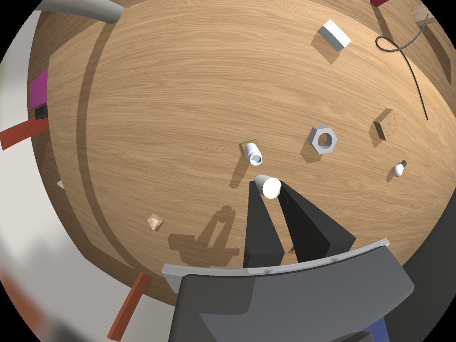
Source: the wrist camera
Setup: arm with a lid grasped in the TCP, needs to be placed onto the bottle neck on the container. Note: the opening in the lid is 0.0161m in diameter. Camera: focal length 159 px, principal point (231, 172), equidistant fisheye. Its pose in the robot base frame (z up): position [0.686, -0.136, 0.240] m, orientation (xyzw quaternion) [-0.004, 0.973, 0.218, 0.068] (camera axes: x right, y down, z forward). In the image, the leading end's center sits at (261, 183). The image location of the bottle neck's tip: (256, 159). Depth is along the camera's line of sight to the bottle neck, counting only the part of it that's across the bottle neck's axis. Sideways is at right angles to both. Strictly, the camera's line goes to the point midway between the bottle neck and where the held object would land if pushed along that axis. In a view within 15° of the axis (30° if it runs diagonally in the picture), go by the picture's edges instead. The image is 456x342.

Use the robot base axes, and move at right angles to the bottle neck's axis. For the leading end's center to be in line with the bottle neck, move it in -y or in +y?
-y

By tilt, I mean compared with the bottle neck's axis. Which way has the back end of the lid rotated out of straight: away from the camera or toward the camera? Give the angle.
Toward the camera, 10.0°

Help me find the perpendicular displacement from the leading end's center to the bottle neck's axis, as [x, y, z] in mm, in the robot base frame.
[0.7, -14.2, -0.5]

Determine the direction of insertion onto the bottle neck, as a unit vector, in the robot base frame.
[0.13, 0.04, -0.99]

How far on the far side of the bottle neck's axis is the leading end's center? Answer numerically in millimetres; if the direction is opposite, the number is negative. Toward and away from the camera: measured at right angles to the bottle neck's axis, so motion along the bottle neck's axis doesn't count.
13.3

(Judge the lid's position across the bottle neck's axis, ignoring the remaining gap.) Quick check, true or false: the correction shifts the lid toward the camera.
True

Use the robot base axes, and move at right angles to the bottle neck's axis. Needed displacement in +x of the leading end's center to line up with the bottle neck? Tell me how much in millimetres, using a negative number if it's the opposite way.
0.7

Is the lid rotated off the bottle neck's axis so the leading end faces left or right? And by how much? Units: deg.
19.4° left

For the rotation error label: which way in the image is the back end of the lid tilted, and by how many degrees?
Right, 19.4°

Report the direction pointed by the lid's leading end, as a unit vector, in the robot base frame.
[0.36, 0.32, -0.87]

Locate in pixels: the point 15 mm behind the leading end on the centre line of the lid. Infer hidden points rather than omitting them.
(267, 186)

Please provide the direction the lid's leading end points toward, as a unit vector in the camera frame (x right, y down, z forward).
[-0.24, -0.09, 0.97]

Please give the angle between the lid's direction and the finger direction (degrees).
21.8

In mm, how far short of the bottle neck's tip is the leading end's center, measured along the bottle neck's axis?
Can't tell exactly at this size: probably 23 to 44 mm. A closer look would settle it.

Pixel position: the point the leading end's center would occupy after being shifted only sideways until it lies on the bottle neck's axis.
(261, 171)

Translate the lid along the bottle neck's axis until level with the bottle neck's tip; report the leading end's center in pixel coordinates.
(256, 170)

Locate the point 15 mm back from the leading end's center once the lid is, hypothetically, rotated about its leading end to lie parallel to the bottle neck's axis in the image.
(263, 191)
